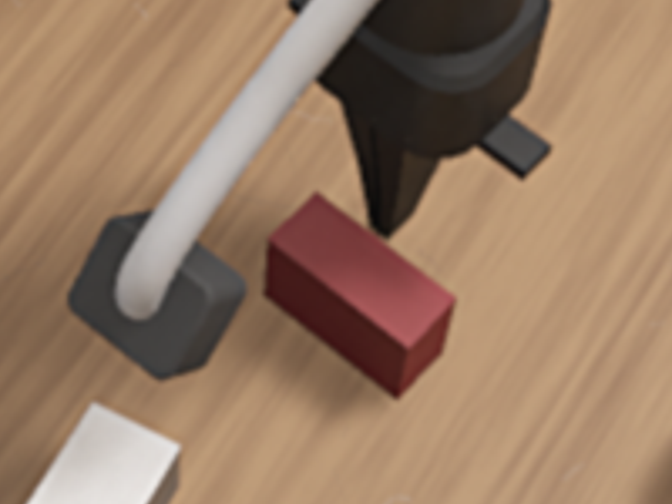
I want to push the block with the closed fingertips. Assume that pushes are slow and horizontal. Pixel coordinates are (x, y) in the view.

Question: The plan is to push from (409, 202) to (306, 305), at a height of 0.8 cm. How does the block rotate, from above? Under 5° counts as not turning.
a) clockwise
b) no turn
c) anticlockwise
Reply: c
